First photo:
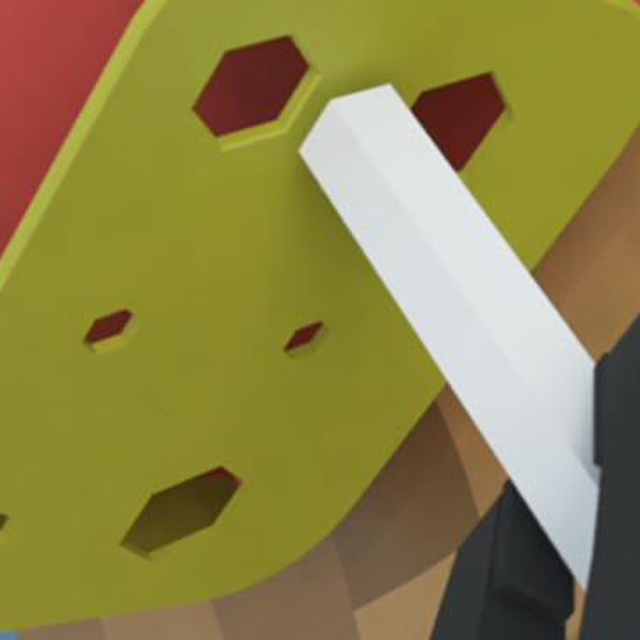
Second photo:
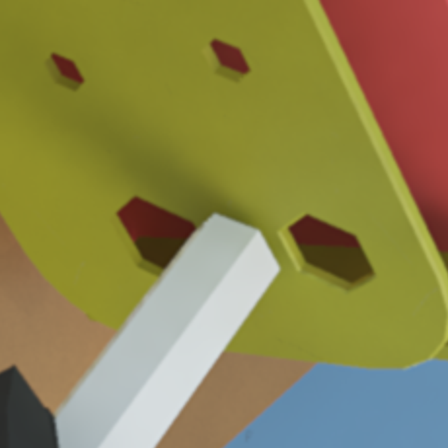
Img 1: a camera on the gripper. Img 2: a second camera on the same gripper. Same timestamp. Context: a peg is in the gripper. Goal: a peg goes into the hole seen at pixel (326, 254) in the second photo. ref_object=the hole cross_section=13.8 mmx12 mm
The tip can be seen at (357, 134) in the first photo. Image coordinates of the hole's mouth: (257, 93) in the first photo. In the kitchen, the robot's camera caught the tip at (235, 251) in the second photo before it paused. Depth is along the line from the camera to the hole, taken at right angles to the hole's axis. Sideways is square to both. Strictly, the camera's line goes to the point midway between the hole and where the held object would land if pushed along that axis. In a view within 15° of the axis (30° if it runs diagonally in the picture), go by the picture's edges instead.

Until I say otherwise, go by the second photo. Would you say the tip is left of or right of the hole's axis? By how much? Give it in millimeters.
left, 10.1 mm

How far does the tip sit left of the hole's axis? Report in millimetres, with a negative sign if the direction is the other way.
10.1

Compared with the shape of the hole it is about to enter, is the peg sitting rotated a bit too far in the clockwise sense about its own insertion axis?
No

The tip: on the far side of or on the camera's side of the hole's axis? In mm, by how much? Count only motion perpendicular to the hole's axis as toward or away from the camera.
far side, 9.5 mm

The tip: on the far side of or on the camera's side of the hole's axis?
far side

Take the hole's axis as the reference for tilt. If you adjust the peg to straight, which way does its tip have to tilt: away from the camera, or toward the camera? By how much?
Toward the camera, 4 degrees

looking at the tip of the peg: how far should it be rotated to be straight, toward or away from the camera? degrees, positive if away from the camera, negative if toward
-4°

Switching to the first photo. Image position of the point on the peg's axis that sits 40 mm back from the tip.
(552, 416)

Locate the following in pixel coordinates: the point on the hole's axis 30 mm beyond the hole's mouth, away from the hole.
(419, 298)

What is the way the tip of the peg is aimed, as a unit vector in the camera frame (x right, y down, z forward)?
[-0.49, -0.70, 0.52]

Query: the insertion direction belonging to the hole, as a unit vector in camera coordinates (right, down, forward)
[-0.55, -0.67, 0.49]

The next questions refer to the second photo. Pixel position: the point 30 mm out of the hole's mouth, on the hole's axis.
(212, 417)

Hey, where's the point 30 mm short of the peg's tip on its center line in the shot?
(125, 399)

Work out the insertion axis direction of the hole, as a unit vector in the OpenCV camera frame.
[0.58, -0.63, 0.52]

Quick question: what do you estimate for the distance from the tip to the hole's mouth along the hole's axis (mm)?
1.6 mm

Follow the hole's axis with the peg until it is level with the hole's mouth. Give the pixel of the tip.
(241, 243)

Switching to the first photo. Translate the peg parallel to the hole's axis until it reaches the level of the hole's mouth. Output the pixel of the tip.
(349, 124)

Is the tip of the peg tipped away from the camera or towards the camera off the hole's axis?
away

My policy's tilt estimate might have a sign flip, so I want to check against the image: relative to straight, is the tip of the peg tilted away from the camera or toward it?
The tip is tilted away from the camera.
